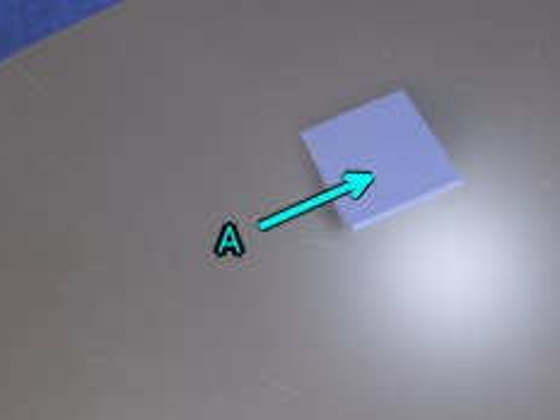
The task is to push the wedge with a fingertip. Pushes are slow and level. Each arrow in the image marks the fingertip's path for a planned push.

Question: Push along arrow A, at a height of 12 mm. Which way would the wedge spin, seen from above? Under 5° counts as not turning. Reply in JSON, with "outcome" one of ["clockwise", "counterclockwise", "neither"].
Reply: {"outcome": "neither"}
